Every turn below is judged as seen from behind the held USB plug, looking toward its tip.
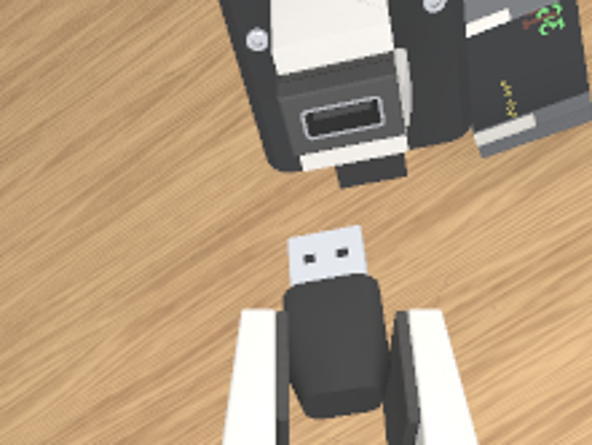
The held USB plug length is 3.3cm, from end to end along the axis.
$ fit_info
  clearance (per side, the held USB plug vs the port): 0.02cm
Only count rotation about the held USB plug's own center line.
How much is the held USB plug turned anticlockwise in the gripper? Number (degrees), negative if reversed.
13
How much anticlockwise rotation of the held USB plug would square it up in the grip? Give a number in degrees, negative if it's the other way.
-13
